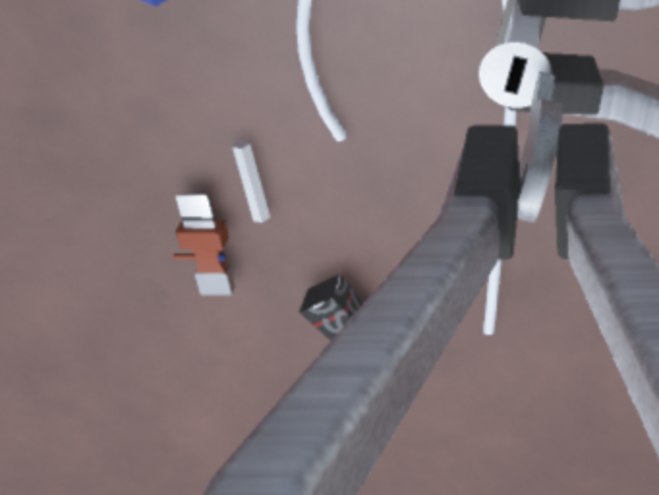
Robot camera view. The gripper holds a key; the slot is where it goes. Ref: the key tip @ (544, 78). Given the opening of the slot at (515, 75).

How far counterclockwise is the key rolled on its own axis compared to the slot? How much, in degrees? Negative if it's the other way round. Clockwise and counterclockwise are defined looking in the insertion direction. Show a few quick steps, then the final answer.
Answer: Across its tip, its midline runs from (537, 76) to (550, 80)
Matched to the slot, that would run from (537, 76) to (550, 80)
So it's rolled about 0°
Final answer: 0
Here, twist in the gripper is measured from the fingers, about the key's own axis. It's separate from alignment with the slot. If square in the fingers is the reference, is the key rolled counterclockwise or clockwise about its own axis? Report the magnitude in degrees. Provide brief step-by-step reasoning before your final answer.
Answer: Across its tip, its midline runs from (537, 76) to (550, 80)
Square in the fingers, that would run from (537, 78) to (551, 78)
So it's rolled about 17° clockwise
Final answer: 17° clockwise
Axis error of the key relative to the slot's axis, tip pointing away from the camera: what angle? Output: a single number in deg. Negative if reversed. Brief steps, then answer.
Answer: Tip at (544, 78)
30 mm back along its center line: (537, 157)
If it were straight, that would be at (536, 157)
The difference has a component of 0.0 px closer to the camera
At about 5.01 px/mm, that's 0.0 / 5.01 = 0.0 mm
Its rear end leans asin(0.0 / 30) = 0° that way
Final answer: 0
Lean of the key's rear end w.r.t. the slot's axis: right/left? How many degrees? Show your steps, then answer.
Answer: Tip at (544, 78)
30 mm back along its center line: (537, 157)
If it were straight, that would be at (536, 157)
The difference has a component of 0.2 px right
At about 5.83 px/mm, that's 0.2 / 5.83 = 0.0 mm
Its rear end leans asin(0.0 / 30) = 0° that way
Final answer: 0°
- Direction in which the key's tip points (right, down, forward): [0.01, -0.47, 0.88]
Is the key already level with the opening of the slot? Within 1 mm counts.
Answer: Yes
